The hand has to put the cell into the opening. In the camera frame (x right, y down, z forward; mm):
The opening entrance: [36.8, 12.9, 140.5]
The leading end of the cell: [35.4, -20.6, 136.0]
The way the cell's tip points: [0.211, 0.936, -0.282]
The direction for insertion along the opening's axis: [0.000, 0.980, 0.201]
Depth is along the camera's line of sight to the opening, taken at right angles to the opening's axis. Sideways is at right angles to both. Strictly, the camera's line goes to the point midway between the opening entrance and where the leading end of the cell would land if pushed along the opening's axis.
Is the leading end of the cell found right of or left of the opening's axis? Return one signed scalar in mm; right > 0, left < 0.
-2.0
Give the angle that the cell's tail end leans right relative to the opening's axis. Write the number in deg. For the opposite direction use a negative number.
-19
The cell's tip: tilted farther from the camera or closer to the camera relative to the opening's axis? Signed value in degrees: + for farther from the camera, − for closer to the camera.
-25
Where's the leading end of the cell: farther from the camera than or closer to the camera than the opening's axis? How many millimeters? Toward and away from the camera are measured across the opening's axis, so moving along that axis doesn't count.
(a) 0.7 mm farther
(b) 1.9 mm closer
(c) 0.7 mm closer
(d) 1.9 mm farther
d
